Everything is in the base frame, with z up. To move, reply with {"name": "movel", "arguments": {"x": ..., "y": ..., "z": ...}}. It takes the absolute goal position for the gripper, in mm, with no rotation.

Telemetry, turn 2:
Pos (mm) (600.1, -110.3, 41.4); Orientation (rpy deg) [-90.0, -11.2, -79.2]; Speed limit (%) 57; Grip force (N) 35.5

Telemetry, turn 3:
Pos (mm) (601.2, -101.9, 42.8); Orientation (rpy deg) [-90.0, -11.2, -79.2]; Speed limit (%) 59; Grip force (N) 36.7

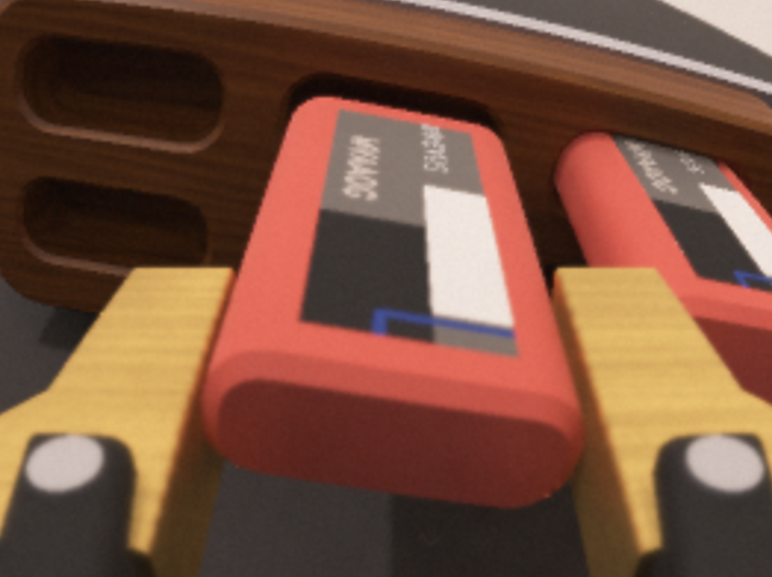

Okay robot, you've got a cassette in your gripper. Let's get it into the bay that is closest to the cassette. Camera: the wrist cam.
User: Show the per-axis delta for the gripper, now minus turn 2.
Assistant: (1.1, 8.4, 1.4)

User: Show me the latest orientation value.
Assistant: [-90.0, -11.2, -79.2]

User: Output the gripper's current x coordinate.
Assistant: 601.2 mm
